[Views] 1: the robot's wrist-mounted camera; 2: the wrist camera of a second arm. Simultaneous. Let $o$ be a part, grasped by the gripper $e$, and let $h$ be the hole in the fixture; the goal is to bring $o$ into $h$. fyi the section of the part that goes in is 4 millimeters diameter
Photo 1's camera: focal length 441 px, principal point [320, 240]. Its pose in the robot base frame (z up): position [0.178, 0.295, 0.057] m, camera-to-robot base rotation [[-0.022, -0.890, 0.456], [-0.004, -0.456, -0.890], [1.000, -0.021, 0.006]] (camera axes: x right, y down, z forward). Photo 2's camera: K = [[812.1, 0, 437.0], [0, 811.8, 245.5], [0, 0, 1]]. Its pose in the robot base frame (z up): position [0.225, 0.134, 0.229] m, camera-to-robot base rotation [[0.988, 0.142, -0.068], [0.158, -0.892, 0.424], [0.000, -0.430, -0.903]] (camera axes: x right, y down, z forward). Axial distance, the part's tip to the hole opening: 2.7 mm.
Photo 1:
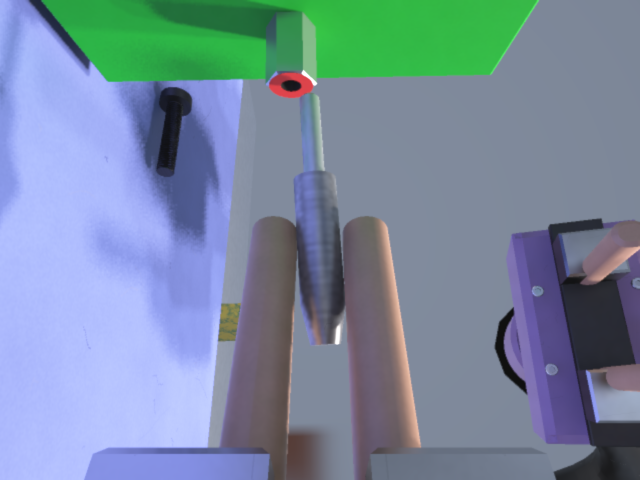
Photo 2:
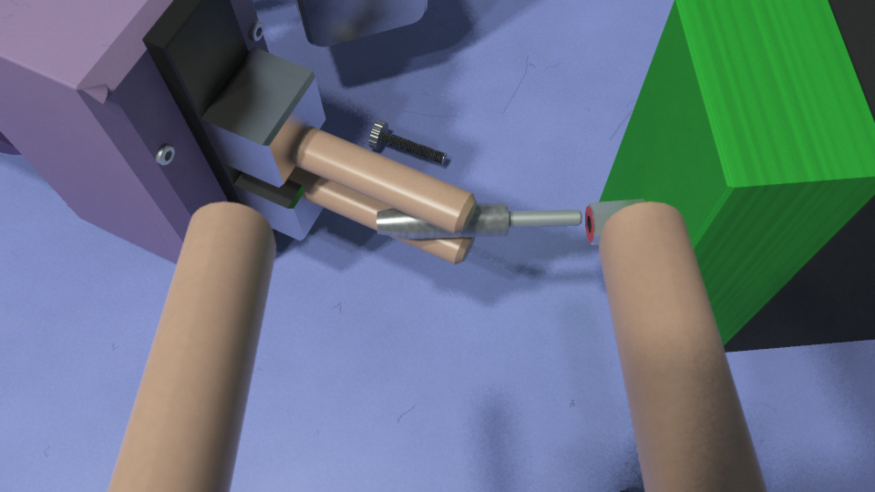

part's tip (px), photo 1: [309, 96]
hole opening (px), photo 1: [291, 85]
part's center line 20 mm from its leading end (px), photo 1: [315, 189]
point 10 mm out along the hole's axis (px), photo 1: [291, 130]
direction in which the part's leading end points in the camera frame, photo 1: [-0.07, -0.96, 0.26]
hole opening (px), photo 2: [589, 224]
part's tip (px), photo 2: [580, 217]
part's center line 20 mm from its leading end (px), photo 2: [498, 219]
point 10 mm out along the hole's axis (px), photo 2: [548, 227]
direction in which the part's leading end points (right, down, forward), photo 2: [1.00, -0.03, 0.06]
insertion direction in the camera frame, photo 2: [1.00, -0.08, 0.04]
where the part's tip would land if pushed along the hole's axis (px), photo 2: [591, 216]
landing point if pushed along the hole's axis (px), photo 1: [308, 84]

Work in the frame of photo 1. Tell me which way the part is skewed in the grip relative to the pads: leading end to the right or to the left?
left

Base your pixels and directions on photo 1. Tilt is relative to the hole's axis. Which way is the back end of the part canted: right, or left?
It's canted right.

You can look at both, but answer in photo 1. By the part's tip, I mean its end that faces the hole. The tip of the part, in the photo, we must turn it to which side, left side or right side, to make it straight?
right

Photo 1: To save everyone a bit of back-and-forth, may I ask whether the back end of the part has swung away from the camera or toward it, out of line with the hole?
Toward

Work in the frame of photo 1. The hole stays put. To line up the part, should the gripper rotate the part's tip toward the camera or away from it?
Rotate the tip 2.3° toward the camera.

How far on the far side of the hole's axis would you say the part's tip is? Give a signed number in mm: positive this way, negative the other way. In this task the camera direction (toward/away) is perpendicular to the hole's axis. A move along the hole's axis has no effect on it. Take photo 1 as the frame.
-0.4

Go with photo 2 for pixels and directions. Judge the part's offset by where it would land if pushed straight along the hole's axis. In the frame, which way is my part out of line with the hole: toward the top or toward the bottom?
top

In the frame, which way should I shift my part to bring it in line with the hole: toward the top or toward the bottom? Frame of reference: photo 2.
bottom
